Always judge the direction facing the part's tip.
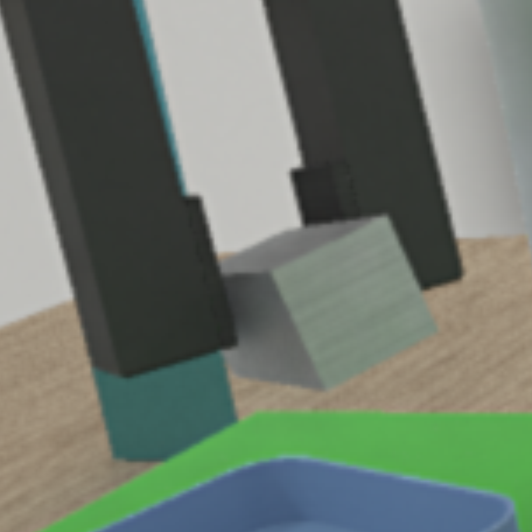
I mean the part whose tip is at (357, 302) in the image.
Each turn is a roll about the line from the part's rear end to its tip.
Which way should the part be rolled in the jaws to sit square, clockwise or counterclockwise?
clockwise

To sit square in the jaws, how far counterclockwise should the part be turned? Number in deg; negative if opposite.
-10.5
